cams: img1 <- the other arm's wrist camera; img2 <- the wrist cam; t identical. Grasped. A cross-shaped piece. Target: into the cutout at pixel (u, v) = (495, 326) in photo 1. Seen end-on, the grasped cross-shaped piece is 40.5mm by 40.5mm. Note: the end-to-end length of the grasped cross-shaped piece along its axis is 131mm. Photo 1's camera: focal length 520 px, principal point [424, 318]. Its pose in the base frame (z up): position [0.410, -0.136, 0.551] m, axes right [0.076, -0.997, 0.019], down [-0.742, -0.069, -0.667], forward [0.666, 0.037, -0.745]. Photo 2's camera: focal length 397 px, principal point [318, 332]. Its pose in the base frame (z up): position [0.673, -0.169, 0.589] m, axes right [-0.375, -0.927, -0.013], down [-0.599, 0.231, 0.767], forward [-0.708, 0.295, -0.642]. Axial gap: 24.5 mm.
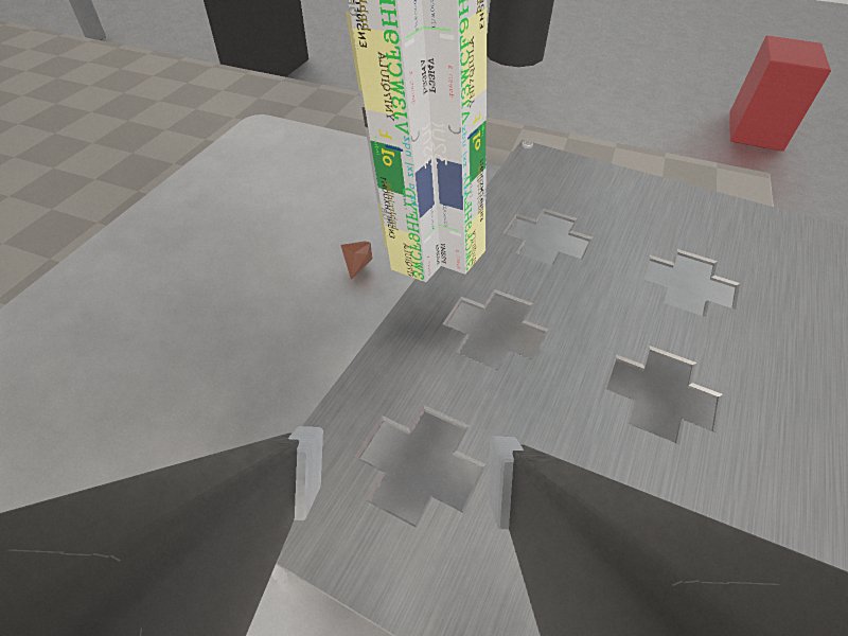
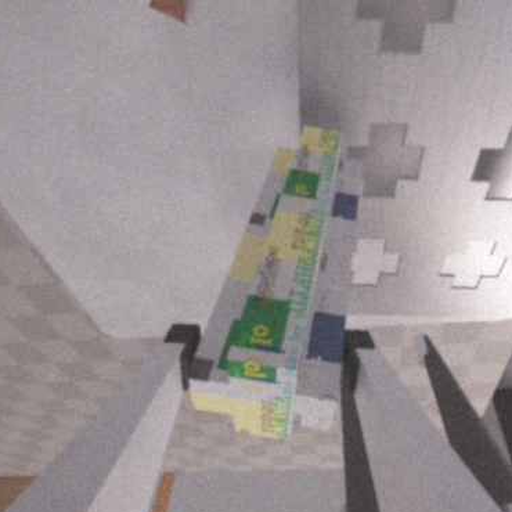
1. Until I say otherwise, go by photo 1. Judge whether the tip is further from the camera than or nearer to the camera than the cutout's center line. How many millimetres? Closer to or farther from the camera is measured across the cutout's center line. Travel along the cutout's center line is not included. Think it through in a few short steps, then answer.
Photo 1: tip at [434, 248], cutout at [495, 326]
Photo 2: tip at [318, 170], cutout at [383, 163]
Let g be the gap along the axis, d the offset away from photo 1's camera, and s the offset to the right in photo 1
s ≈ -30.4 mm
In photo 1 it looks 28.5 mm out along the axis: 0.67 g + 0.74 d + 0.07 s = 28.5
In photo 2 it looks -4.8 mm out along the axis: 0.47 g - 0.88 d - 0.03 s = -4.8
Solving: g = 24.2 mm, d = 19.4 mm
=> further, 19.4 mm
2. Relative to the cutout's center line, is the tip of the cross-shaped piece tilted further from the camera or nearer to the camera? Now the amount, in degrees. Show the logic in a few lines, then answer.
If it were straight, the cross-shaped piece would be seen about 49° from end-on
It's seen about 52° from end-on
Its tail end leans 52 - 49 = 3° further from the camera, so its tip points nearer to the camera
=> nearer, 3°
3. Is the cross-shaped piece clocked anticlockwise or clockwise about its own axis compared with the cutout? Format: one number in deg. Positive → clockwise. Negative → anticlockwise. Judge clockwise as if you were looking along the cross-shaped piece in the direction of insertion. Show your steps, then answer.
Across its tip, its midline runs from [396, 235] to [475, 262]
Matched to the cutout, that would run from [393, 238] to [477, 259]
So it's rolled about 5° clockwise
=> +5
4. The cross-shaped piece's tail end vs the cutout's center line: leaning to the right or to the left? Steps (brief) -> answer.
Tip at [434, 248]
50 mm back along its center line: [425, 139]
If it were straight, that would be at [438, 142]
The difference has a component of 14.1 px to the left
At about 2.75 px/mm, that's 14.1 / 2.75 = 5.1 mm
Its tail end leans asin(5.1 / 50) = 6° that way, so its tip points to the right
=> left
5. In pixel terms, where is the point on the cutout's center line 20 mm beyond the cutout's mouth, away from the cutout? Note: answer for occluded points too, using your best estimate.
[501, 294]
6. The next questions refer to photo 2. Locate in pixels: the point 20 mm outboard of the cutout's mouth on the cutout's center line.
[386, 182]
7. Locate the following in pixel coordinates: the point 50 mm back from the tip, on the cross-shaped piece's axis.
[303, 231]
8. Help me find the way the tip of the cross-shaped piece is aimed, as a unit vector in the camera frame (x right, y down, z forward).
[0.12, -0.76, 0.64]
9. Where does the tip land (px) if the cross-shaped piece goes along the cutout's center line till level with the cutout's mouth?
[319, 147]
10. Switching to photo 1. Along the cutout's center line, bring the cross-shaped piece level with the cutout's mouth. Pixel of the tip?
[432, 288]
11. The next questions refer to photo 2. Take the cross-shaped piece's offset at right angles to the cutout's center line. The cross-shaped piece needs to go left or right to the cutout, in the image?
Right
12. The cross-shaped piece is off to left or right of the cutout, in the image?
Left
